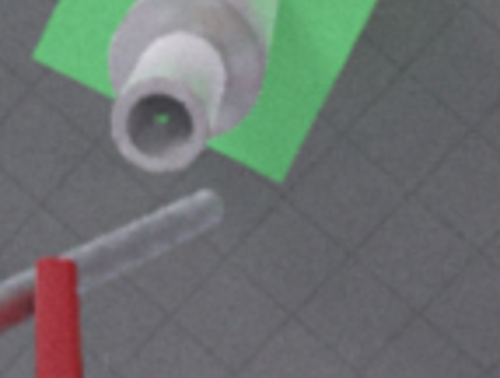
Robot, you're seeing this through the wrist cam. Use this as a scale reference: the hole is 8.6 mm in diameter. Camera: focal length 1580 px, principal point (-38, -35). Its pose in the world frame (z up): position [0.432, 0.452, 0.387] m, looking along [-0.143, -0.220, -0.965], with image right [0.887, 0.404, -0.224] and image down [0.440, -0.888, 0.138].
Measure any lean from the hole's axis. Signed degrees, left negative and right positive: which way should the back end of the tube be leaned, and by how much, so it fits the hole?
+17°

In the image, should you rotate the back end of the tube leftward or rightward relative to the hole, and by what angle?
Rightward, 17°

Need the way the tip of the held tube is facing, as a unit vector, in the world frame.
[0.29, 0.03, -0.96]

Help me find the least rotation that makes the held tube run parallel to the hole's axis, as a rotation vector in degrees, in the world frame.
[-2, 17, 0]

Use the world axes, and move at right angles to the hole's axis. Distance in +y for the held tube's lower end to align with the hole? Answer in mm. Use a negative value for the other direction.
+5.2

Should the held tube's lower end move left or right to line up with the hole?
Left

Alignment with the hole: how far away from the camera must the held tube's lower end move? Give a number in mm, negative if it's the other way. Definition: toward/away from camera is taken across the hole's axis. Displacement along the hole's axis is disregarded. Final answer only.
-6.4
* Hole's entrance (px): (159, 125)
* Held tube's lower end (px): (207, 208)
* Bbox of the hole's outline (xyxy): [126, 92, 193, 158]
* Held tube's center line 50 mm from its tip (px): (27, 296)
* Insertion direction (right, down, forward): [0.22, -0.14, 0.96]
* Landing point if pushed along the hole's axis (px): (210, 195)
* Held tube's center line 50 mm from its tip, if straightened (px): (168, 362)
